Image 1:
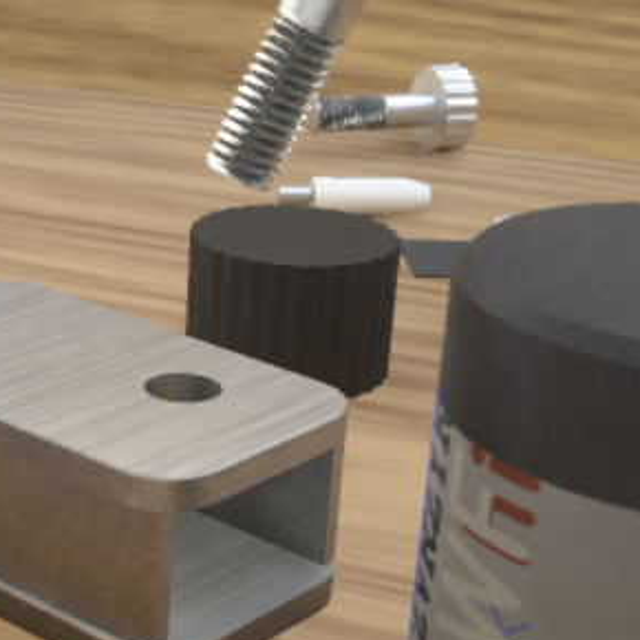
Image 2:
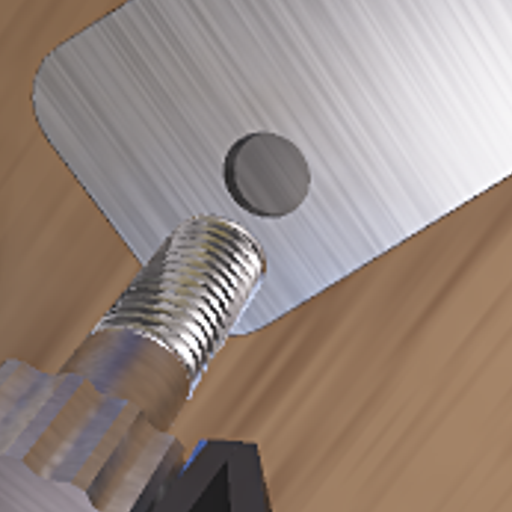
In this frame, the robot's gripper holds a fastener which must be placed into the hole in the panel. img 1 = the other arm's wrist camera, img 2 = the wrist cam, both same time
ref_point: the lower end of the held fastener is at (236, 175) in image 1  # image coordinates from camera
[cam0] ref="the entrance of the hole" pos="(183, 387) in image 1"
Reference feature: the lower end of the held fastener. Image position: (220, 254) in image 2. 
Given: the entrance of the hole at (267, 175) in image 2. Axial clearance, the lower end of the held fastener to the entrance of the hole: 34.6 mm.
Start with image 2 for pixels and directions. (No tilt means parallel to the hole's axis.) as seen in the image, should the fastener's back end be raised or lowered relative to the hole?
it should be raised.
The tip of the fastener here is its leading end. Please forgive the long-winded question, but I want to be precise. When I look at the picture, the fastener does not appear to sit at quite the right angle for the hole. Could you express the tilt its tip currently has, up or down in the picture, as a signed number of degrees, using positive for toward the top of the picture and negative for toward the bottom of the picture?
+20°
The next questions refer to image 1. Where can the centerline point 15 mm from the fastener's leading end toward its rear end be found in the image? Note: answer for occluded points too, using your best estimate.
(279, 89)
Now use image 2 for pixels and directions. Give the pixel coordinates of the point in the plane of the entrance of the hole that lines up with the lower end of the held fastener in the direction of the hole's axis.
(290, 229)
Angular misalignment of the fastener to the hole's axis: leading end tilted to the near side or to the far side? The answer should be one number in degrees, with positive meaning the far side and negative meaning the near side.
-11
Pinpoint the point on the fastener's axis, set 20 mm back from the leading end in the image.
(156, 342)
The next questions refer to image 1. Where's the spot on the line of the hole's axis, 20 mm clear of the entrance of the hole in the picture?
(188, 271)
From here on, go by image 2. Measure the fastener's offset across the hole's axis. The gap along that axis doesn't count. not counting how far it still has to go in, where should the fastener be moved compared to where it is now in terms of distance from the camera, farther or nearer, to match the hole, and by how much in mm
farther, 0.7 mm
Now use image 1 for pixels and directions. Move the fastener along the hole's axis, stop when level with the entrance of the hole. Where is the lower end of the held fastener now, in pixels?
(225, 377)
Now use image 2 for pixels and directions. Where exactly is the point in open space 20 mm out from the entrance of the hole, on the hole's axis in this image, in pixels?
(226, 181)
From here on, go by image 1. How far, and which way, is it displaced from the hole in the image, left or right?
7.0 mm right
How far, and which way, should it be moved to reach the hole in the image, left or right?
7.0 mm left
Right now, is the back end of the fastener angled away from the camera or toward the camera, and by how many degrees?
Away from the camera, 2 degrees
